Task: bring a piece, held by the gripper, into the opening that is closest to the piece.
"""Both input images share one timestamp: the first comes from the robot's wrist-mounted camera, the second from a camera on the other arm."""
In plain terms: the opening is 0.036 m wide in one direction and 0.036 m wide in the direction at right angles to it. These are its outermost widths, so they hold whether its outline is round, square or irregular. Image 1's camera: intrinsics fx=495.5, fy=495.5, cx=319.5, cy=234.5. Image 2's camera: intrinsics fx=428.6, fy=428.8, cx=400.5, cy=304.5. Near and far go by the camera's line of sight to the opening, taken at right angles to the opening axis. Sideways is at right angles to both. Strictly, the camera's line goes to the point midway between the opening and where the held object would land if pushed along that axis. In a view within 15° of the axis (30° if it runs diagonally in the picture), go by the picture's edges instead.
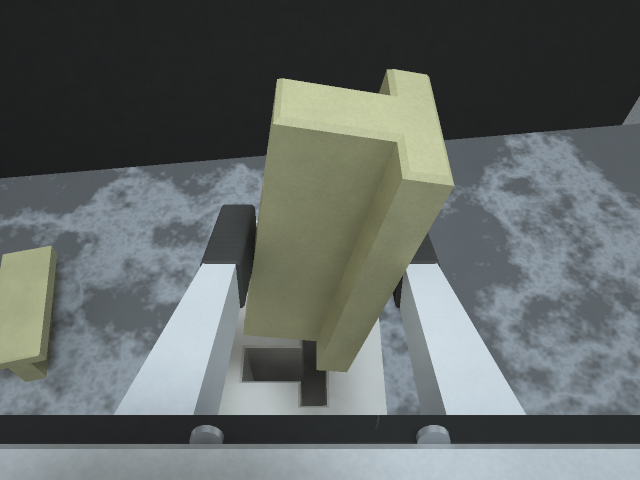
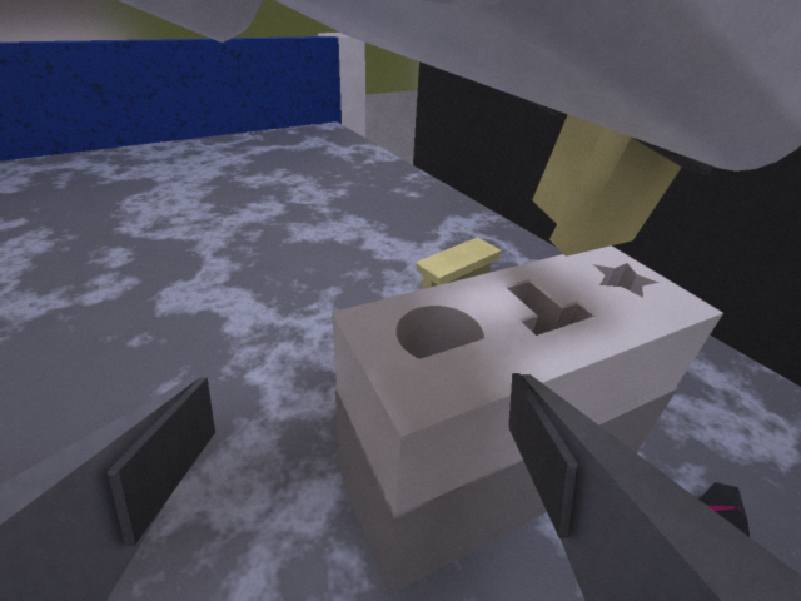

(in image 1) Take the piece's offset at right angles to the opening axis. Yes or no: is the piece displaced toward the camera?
Yes
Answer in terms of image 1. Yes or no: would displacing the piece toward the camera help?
No
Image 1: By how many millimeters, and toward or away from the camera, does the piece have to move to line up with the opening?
6 mm away from the camera.
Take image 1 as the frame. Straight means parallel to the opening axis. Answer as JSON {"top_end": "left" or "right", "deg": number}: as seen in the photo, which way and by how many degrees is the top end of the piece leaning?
{"top_end": "right", "deg": 10.6}
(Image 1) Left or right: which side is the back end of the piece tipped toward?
Right
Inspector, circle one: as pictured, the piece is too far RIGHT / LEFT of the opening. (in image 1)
Right
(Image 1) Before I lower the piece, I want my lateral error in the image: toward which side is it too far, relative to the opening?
The right.
